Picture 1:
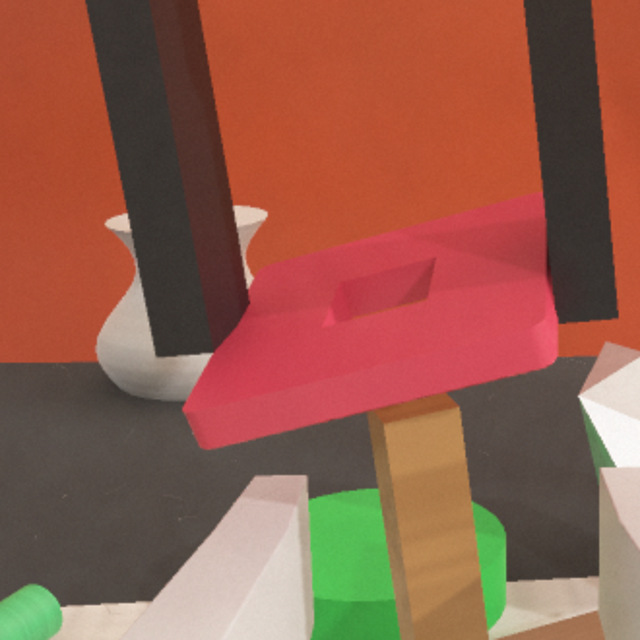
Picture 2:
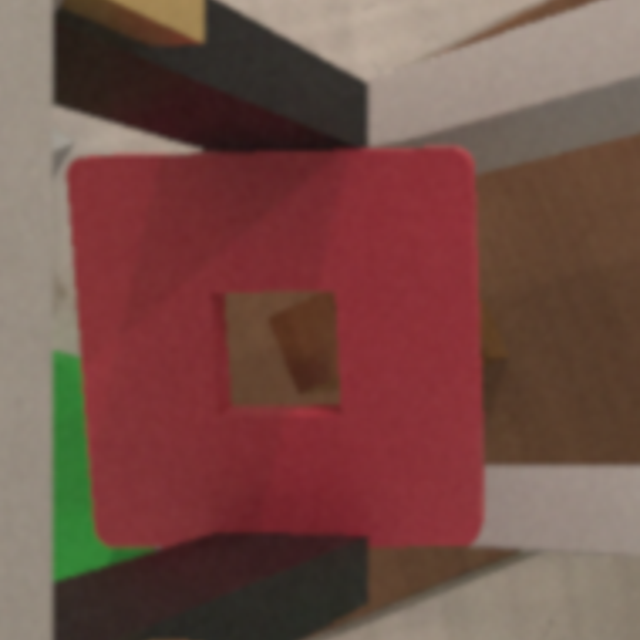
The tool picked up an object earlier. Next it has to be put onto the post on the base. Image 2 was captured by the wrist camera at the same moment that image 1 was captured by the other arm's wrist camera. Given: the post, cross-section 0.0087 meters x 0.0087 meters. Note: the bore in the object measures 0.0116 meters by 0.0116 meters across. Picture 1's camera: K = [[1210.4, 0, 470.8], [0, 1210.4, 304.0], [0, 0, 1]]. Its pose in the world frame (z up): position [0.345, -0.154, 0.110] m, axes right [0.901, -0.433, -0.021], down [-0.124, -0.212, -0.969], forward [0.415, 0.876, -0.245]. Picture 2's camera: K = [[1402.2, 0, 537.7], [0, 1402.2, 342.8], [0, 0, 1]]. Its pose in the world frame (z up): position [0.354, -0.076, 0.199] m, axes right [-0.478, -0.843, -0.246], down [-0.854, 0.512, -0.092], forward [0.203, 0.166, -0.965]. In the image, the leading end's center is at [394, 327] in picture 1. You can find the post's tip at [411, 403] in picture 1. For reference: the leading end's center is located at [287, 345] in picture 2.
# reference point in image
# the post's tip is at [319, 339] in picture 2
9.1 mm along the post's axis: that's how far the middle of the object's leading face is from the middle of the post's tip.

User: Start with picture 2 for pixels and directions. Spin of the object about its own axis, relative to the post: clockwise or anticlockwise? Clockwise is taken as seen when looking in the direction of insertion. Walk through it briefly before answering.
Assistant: Across its leading end, its midline runs from [277, 150] to [298, 532]
Matched to the post, that would run from [201, 168] to [371, 517]
So it's rolled about 23° clockwise
Answer: clockwise
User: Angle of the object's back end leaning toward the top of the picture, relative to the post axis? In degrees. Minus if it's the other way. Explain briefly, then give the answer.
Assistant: Leading end at [287, 345]
10 mm back along its center line: [261, 365]
If it were straight, that would be at [244, 346]
The difference has a component of 19.2 px toward the bottom of the picture
At about 11.27 px/mm, that's 19.2 / 11.27 = 1.7 mm
Its back end leans asin(1.7 / 10) = 10° that way, so its leading end points toward the top of the picture
Answer: -10
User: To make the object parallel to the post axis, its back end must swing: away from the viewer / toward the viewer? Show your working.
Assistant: Leading end at [287, 345]
10 mm back along its center line: [261, 365]
If it were straight, that would be at [244, 346]
The difference has a component of 15.4 px toward the viewer
At about 10.54 px/mm, that's 15.4 / 10.54 = 1.5 mm
Its back end leans asin(1.5 / 10) = 9° that way, so its leading end points away from the viewer
Answer: away
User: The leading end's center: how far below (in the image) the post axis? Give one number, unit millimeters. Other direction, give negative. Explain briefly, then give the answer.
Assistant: Leading end at [287, 345], post at [319, 339]
Gap along the axis ≈ 9.1 mm
Pushed straight on, it lands at [322, 345]
Its miss has a component of 6.3 px toward the bottom of the picture
Scale that way ≈ 9.79 px/mm
Offset = 6.3 / 9.79 = 0.6 mm
Answer: 0.6
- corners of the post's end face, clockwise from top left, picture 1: [365, 400], [437, 384], [459, 406], [383, 424]
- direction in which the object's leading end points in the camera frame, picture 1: [0.29, 0.87, 0.39]
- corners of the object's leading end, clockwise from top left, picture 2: [83, 154], [474, 146], [486, 531], [112, 533]
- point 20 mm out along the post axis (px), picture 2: [237, 338]
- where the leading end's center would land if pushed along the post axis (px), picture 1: [405, 404]
